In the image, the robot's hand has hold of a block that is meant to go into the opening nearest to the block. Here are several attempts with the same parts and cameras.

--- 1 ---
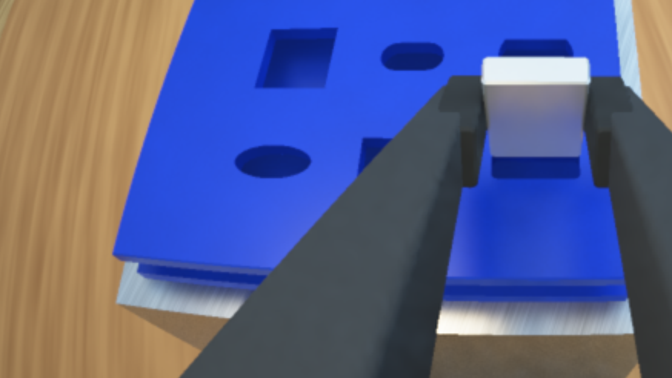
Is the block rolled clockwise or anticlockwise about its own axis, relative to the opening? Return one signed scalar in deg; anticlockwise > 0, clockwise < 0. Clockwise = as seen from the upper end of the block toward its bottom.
0
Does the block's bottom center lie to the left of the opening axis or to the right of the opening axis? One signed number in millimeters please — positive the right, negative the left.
0.0
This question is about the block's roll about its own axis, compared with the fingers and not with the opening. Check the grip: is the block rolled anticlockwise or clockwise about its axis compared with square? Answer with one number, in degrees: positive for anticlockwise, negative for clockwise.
0
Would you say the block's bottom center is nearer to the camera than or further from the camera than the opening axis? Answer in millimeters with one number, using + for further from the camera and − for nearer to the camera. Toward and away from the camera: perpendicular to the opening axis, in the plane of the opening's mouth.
0.0

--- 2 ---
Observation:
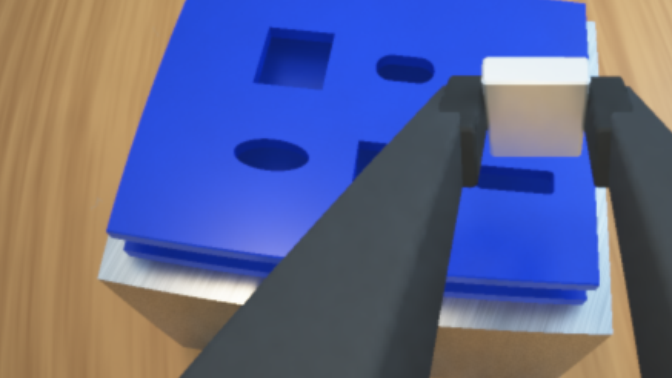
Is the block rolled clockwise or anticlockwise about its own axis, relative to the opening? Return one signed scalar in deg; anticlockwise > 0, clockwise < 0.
0
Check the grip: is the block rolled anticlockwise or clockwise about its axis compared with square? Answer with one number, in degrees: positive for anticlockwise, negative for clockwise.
0
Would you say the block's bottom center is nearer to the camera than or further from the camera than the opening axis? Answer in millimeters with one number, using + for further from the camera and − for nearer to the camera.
-5.3

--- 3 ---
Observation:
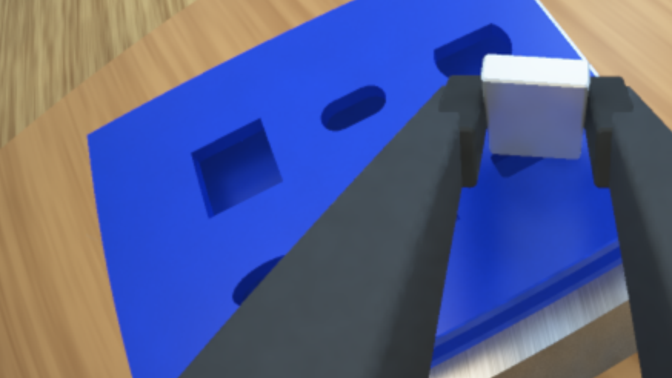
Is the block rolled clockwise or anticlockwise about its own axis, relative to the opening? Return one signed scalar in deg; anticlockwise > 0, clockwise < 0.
-34
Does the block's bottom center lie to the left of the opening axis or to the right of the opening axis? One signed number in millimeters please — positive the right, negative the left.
-0.2
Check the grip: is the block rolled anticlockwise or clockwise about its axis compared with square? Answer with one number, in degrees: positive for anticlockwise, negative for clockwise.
-4
